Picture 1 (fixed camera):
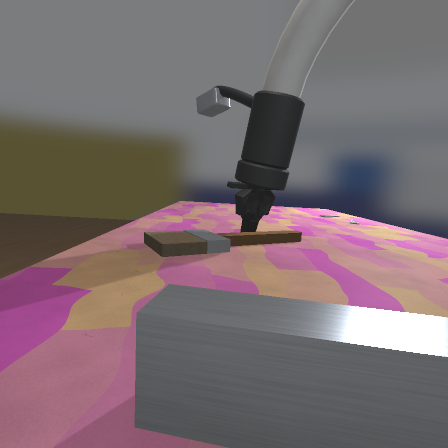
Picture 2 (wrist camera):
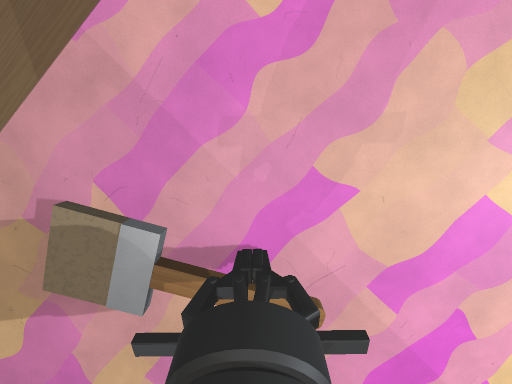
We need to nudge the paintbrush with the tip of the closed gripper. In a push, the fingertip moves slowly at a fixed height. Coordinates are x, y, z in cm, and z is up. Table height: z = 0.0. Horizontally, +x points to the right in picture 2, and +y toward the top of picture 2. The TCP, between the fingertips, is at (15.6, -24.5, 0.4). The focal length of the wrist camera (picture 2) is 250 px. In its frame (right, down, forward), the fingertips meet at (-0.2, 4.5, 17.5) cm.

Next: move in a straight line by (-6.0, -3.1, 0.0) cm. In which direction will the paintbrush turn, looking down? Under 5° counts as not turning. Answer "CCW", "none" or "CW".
CW
